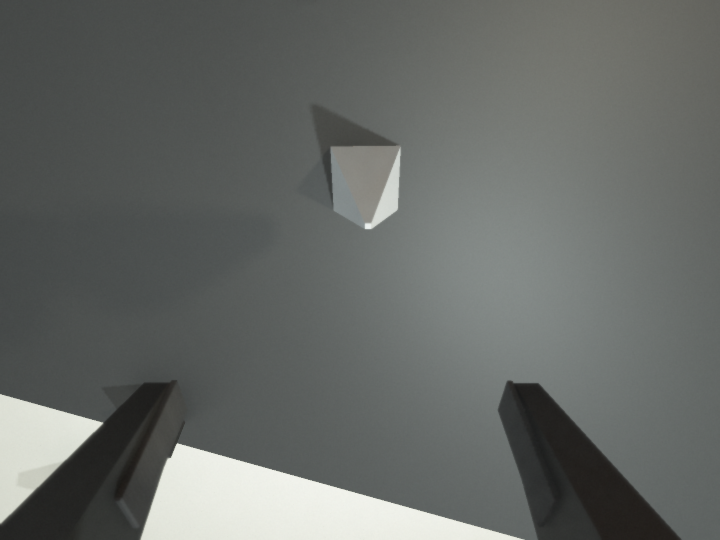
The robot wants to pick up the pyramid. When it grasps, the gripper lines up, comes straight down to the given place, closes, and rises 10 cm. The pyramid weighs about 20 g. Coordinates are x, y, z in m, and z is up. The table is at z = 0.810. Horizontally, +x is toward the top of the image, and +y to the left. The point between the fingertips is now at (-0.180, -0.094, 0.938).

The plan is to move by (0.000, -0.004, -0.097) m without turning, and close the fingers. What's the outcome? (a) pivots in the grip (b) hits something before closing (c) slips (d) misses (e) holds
e

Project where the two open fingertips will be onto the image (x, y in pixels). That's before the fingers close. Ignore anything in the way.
(267, 221) and (447, 222)

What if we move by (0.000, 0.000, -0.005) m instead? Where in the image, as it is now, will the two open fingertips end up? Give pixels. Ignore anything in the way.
(191, 378) and (496, 379)

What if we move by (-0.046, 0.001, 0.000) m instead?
(216, 487) and (471, 487)

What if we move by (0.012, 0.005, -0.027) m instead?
(187, 294) and (465, 295)

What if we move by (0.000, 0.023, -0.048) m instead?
(167, 286) and (399, 287)
